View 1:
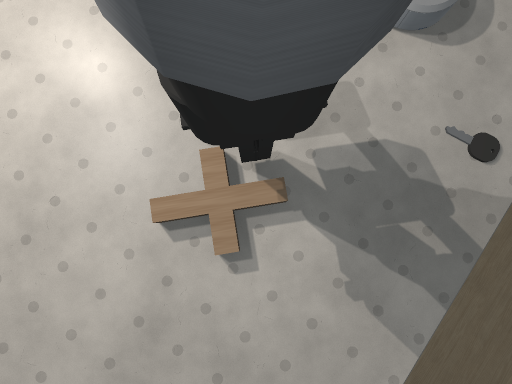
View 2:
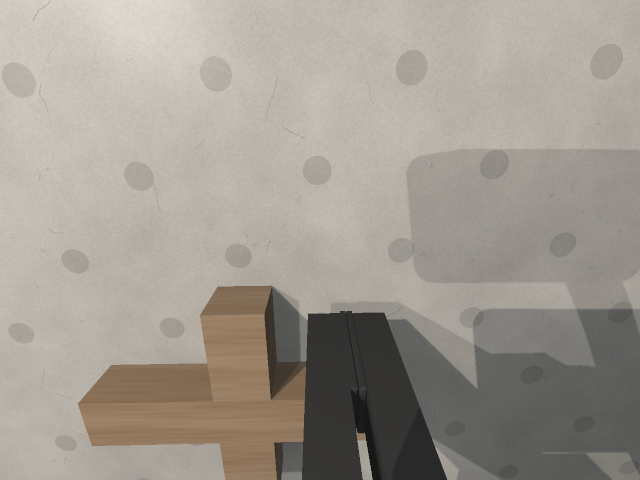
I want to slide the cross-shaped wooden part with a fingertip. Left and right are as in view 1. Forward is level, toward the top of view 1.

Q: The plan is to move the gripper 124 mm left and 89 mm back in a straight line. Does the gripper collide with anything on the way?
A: Yes.
